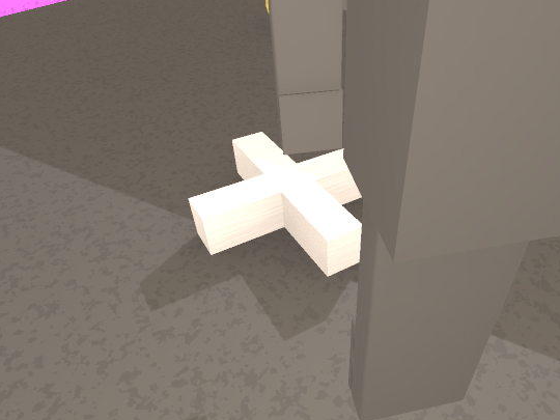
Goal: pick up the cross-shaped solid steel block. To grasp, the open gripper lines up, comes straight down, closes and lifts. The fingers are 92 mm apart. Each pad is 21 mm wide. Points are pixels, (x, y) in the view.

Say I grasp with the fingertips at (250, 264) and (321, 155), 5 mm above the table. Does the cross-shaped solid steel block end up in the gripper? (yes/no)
yes
